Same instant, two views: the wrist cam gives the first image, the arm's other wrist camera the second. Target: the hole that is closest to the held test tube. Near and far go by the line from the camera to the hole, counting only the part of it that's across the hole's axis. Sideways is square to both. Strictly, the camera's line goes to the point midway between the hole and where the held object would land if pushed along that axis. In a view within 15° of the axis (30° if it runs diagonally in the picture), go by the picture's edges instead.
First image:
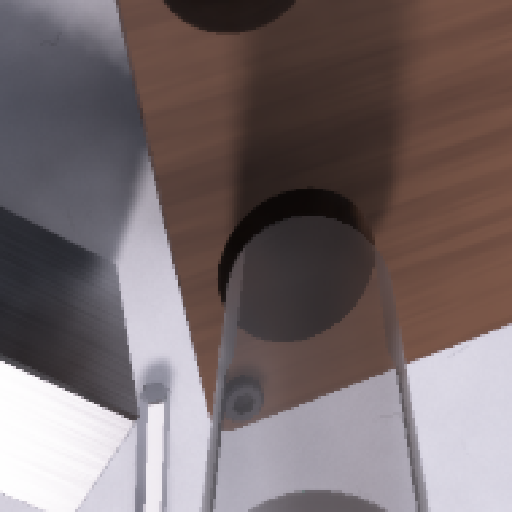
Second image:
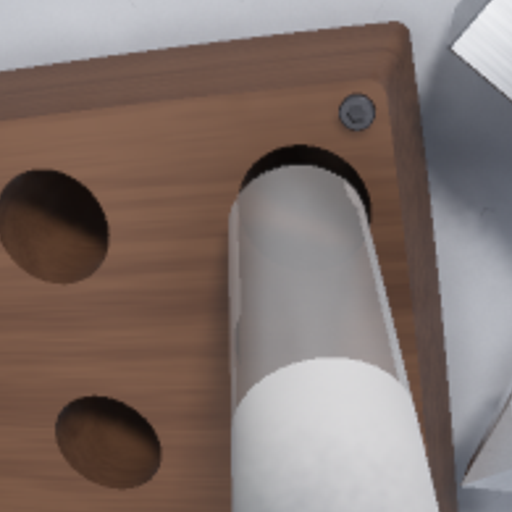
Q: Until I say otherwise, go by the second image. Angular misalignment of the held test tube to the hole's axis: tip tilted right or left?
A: left
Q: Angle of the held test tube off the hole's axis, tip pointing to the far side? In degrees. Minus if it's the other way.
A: 0
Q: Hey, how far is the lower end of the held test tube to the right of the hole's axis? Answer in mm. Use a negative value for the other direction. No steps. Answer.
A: 0.1
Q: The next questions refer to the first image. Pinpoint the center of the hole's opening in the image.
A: (297, 265)
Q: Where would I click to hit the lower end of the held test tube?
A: (310, 295)
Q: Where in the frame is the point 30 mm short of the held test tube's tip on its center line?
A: (313, 433)
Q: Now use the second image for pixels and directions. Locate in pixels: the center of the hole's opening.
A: (304, 209)
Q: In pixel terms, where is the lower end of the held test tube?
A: (297, 224)
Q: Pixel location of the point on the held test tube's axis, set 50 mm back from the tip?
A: (320, 403)
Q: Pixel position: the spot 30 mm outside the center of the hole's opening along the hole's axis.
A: (270, 279)
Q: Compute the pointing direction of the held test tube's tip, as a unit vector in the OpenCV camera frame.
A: [0.00, -0.48, 0.88]
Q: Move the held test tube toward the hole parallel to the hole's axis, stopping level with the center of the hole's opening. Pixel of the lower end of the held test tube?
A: (304, 209)
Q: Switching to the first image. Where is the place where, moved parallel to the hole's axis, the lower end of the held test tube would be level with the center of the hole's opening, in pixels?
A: (297, 265)
